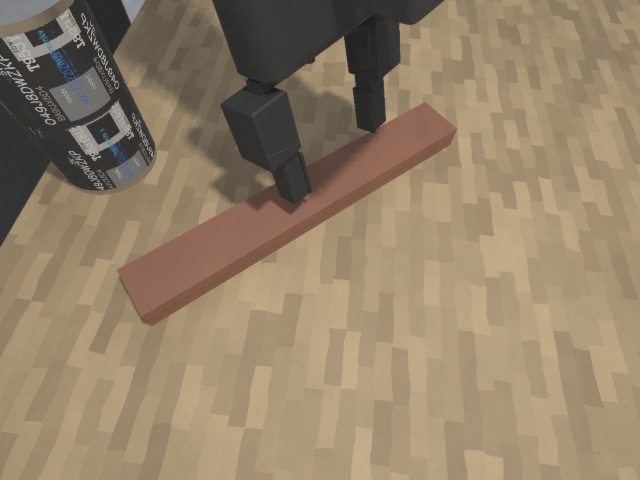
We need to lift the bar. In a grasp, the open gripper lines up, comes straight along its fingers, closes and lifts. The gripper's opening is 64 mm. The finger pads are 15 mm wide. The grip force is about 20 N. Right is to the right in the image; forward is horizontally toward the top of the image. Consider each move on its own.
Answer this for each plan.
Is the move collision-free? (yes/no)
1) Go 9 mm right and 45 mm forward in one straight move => yes
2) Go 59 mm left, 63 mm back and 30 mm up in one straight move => yes
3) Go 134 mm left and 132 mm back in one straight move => yes
